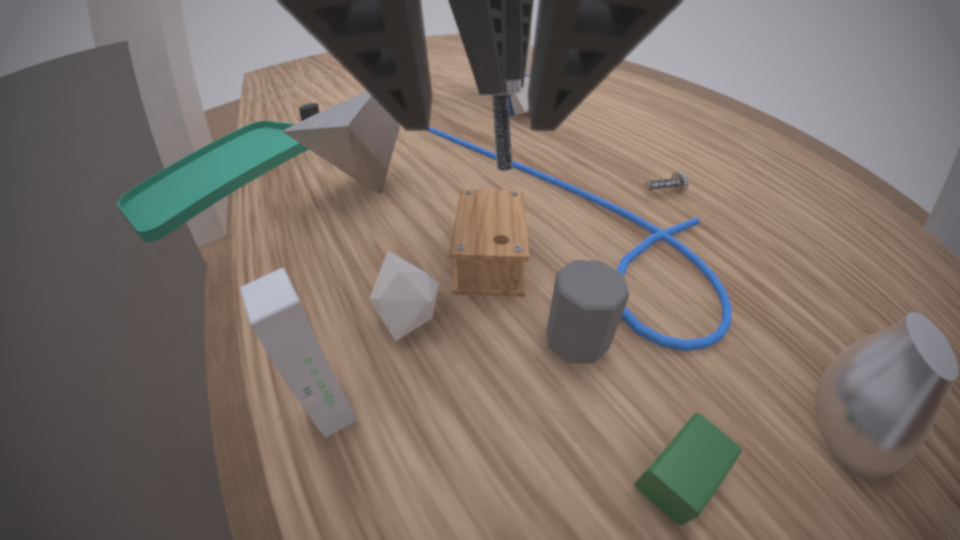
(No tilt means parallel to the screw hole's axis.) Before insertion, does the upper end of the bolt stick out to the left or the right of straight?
left

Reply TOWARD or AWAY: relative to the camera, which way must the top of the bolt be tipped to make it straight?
TOWARD

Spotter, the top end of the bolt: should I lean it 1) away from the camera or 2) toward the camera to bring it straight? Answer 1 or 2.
2
